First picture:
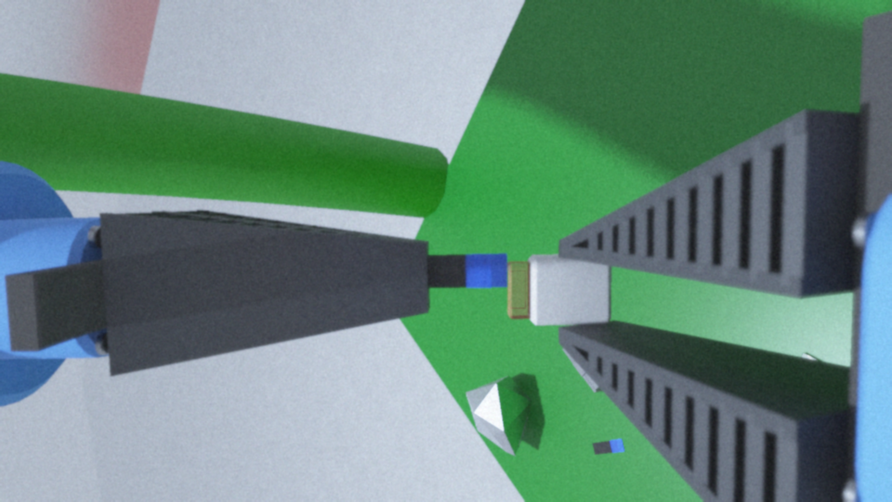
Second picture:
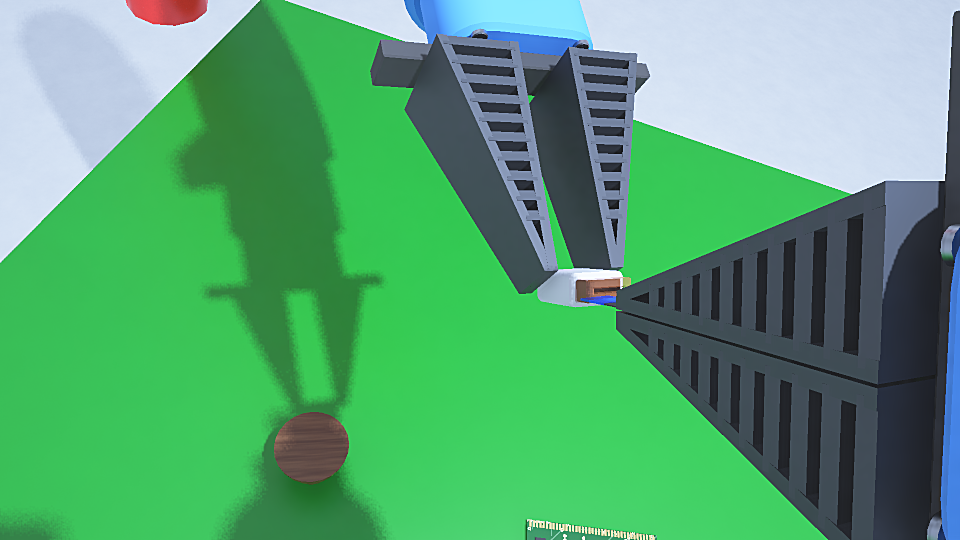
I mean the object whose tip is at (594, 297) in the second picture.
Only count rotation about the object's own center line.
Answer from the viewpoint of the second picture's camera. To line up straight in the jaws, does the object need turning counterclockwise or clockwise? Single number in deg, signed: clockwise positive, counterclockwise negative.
1
